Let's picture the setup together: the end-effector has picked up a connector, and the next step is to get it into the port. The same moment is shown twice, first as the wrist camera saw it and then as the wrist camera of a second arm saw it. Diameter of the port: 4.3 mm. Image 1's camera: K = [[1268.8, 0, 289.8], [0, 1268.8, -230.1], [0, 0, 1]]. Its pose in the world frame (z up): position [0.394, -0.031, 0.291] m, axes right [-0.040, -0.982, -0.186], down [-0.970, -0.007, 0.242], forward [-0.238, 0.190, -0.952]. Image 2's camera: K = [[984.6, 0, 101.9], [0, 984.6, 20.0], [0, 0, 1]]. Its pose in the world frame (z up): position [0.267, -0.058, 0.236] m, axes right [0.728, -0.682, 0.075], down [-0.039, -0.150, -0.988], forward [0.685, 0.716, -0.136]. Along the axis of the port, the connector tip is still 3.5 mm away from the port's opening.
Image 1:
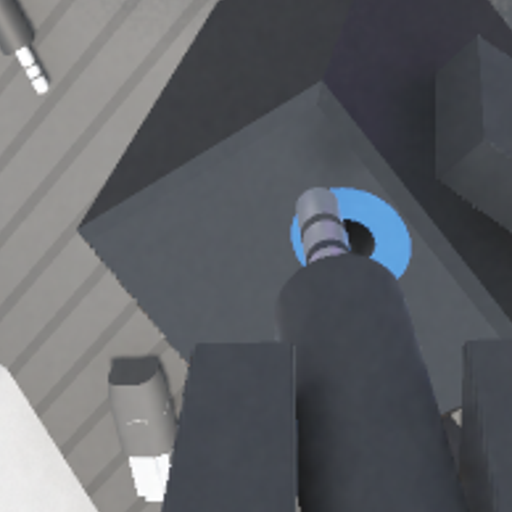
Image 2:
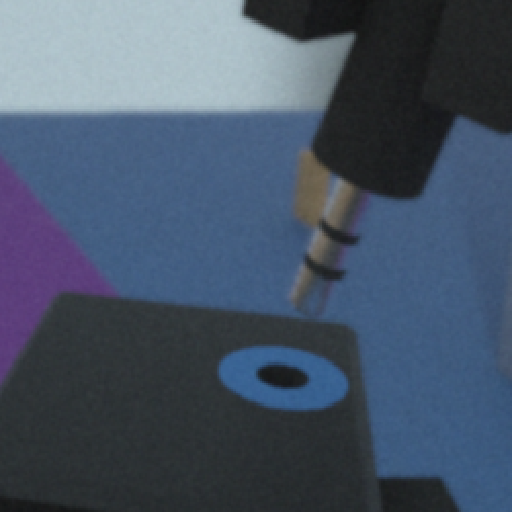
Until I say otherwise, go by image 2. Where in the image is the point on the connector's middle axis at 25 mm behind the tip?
(418, 44)

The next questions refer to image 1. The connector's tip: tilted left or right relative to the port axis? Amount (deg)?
left, 17°

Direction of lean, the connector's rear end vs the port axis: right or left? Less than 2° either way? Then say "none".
right

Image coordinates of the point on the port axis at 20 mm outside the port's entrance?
(301, 417)

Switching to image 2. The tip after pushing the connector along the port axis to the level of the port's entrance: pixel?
(304, 347)

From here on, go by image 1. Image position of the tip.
(316, 203)

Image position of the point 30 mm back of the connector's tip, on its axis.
(378, 488)

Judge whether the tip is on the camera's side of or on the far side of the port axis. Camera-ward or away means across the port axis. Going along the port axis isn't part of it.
camera's side

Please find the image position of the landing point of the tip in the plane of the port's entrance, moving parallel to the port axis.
(324, 179)

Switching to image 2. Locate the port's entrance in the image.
(282, 376)

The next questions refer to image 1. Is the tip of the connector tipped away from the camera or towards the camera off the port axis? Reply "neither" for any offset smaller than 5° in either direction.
away

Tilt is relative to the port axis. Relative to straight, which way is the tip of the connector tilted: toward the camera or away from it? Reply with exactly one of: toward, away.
away

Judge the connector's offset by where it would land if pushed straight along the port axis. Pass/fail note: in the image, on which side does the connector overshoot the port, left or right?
Left

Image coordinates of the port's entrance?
(350, 241)

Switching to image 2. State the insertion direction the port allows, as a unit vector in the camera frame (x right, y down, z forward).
[-0.04, 0.99, 0.13]

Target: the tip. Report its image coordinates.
(306, 308)

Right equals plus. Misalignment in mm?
1.6 mm

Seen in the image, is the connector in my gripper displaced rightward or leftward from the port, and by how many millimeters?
Rightward, 1.6 mm

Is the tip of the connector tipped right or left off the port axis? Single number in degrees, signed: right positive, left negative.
-16

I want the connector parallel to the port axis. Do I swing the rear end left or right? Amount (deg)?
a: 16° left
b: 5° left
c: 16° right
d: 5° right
a

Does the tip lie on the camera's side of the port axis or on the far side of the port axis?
far side
